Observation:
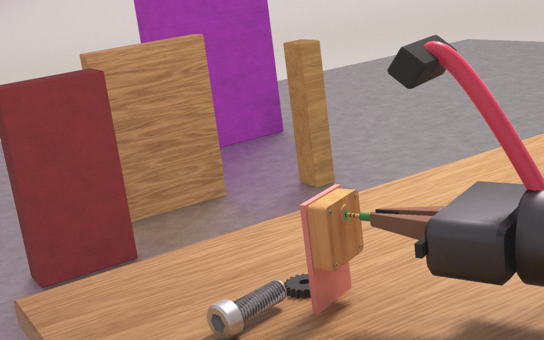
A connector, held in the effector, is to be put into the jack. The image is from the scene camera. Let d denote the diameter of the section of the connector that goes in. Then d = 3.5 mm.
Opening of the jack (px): x=346, y=214
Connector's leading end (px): x=346, y=214
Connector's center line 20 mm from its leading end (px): x=367, y=216
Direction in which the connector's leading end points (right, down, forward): [-0.81, -0.06, 0.59]
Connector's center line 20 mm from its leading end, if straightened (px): x=367, y=216
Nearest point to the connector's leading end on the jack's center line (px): x=346, y=214
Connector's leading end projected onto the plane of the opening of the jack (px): x=346, y=214
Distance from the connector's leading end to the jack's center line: 0.0 mm
